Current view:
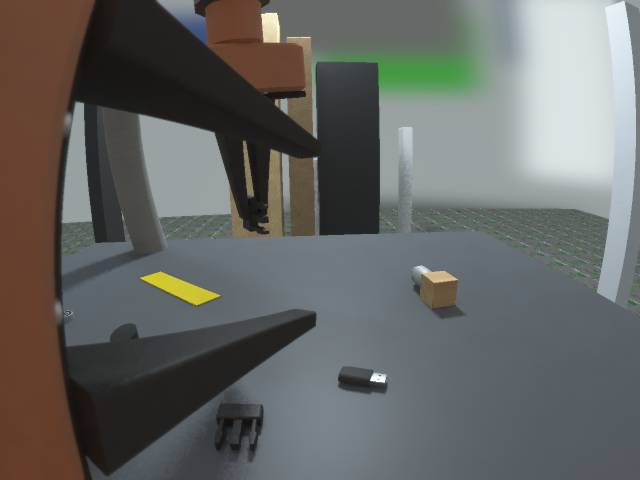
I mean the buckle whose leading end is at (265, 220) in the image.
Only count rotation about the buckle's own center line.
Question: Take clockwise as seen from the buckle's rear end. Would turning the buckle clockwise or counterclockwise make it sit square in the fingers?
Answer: Clockwise
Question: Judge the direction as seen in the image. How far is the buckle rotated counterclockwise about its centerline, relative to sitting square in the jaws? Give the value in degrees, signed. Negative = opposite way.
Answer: -6
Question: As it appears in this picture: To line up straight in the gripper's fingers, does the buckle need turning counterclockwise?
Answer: Yes
